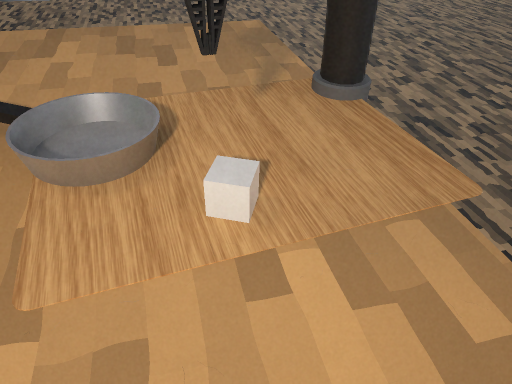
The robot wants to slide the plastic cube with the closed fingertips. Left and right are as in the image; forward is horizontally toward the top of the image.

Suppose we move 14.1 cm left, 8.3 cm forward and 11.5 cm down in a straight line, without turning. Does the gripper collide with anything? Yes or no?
No
